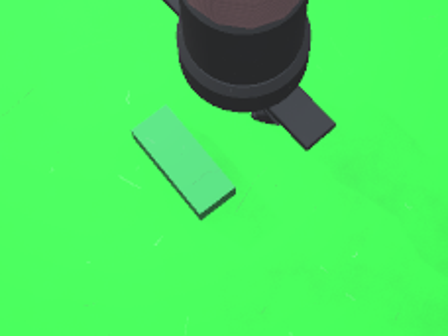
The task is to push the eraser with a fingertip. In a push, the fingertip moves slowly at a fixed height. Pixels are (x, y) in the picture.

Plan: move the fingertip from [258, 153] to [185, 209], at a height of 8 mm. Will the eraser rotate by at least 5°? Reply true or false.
true
